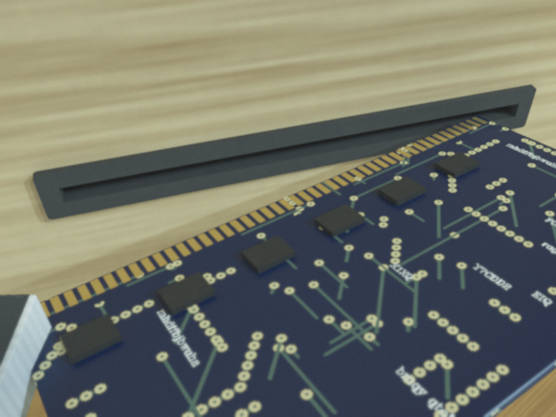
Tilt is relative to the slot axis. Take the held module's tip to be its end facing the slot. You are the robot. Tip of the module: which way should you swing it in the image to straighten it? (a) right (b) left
a

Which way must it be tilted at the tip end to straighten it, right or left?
right

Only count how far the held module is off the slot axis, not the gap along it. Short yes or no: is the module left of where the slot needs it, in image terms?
Yes

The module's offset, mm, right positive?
-8 mm

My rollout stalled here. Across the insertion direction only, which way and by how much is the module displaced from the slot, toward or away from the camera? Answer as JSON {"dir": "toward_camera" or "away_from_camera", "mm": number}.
{"dir": "toward_camera", "mm": 5}

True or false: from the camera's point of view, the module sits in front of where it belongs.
True

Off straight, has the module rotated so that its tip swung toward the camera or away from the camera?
Away from the camera

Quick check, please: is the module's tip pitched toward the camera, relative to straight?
No
